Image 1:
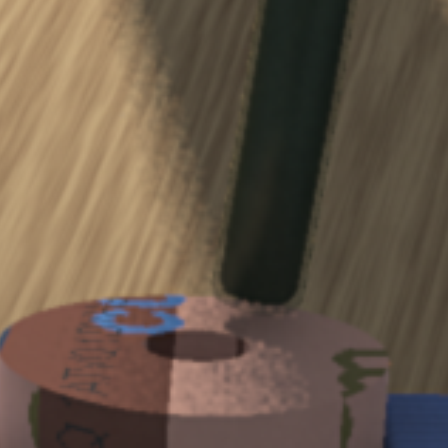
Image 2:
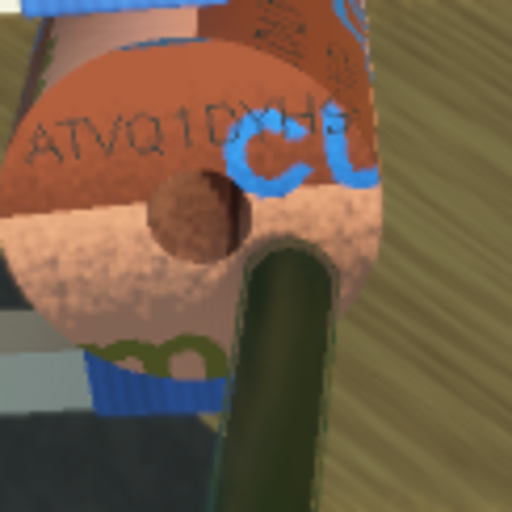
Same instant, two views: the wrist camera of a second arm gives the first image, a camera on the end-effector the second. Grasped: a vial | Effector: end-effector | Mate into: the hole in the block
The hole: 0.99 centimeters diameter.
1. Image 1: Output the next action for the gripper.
Tilt the vial's tail end 7 degrees left and 5 degrees farther from the camera, pivoting on its tip. Move the vial 5.4 mm left and 8.1 mm closer to the camera. Then push it straight in.
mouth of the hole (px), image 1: (196, 345)
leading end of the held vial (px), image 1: (255, 299)
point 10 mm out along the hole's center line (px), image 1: (200, 239)
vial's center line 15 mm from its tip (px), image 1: (282, 151)
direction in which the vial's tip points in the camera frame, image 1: [-0.15, 0.98, 0.15]
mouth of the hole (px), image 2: (199, 217)
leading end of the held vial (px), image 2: (291, 273)
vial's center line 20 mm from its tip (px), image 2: (274, 411)
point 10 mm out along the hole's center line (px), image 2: (195, 269)
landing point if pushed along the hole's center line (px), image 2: (291, 261)
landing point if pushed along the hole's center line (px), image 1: (254, 323)

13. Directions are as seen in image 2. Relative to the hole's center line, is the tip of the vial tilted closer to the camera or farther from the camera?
closer

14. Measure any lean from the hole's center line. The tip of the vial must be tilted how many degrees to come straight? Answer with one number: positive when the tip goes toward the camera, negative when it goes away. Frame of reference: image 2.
-7°
